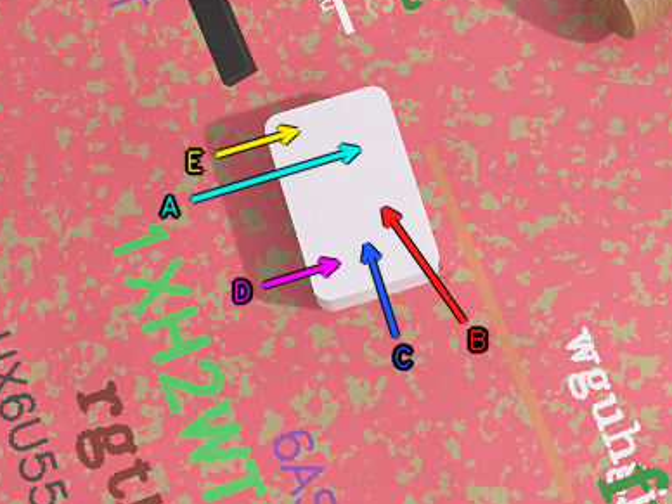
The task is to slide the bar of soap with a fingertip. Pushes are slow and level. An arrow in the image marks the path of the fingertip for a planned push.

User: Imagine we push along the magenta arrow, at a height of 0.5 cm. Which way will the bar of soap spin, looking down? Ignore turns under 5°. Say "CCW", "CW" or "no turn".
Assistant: CCW
